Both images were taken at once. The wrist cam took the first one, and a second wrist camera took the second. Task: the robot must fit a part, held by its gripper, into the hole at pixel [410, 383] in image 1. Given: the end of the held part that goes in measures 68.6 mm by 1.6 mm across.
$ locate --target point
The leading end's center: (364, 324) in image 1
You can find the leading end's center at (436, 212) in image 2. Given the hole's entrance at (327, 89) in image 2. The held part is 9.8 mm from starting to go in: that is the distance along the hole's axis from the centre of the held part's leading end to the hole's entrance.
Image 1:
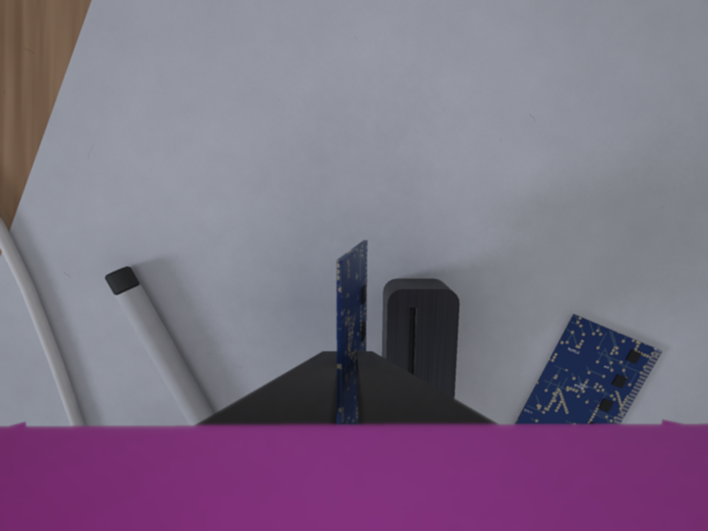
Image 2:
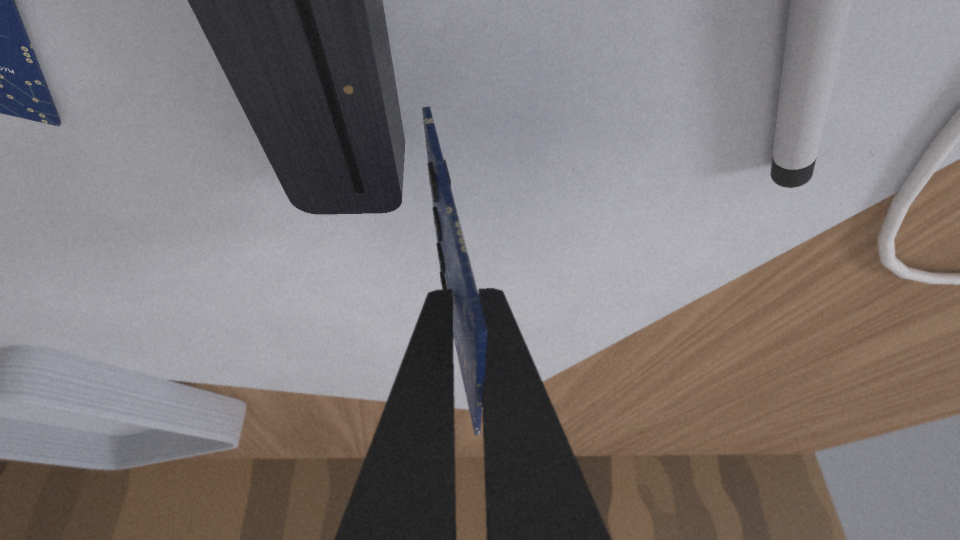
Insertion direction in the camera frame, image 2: [-0.04, -0.86, 0.51]
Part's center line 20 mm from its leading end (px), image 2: (451, 278)
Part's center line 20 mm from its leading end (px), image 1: (356, 342)
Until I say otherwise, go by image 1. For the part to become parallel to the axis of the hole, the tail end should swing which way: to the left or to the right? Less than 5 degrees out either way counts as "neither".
Right
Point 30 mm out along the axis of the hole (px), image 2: (307, 200)
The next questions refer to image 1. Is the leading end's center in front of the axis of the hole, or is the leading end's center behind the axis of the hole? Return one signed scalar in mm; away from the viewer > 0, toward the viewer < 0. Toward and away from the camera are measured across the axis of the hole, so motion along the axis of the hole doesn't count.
-35.2
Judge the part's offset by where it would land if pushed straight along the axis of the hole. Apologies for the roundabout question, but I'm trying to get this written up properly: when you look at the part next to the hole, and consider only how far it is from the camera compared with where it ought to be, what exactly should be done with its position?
Move it farther from the camera
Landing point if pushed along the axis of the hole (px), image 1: (363, 317)
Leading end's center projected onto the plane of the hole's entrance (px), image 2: (436, 183)
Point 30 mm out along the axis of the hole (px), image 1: (424, 422)
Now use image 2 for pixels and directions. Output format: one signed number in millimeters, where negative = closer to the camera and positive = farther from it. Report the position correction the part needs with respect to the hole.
-25.9
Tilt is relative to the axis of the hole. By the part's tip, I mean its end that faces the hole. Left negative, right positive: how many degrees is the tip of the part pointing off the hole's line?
-11°
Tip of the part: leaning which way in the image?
Left
